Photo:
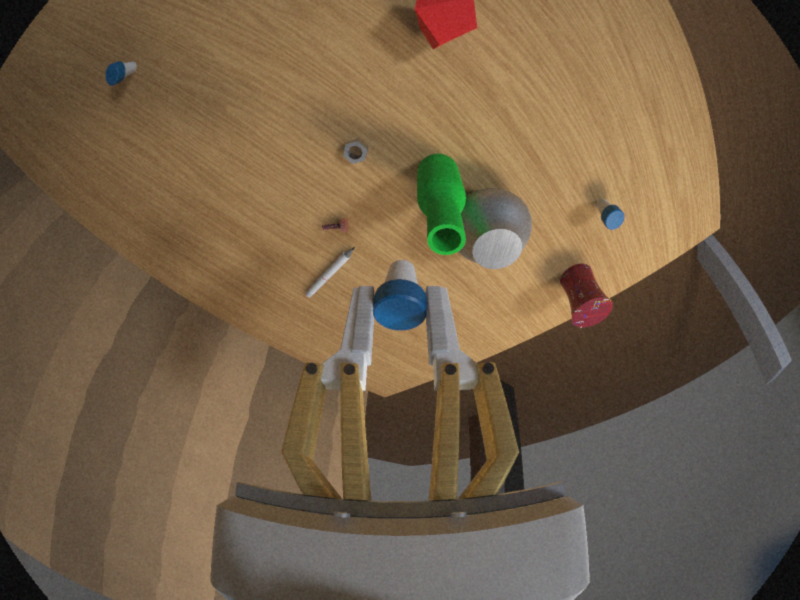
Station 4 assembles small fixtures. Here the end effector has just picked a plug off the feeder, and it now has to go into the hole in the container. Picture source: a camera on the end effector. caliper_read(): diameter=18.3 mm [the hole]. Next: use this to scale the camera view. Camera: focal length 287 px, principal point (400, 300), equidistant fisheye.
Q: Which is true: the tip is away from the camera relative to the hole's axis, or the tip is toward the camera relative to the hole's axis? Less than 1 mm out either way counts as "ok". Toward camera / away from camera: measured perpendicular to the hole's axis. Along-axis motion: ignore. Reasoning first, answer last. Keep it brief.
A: Tip at (401, 269), hole at (446, 240)
Gap along the axis ≈ 30.5 mm
Pushed straight in, it lands at (404, 236)
Its miss has a component of 4.8 px toward the camera
Scale that way ≈ 1.31 px/mm
Offset = 4.8 / 1.31 = 3.7 mm
Answer: Toward
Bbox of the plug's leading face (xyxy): [389, 259, 414, 279]
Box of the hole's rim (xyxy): [431, 228, 461, 251]
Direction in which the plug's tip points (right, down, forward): [0.04, -0.72, 0.69]
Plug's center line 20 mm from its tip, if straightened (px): (399, 297)
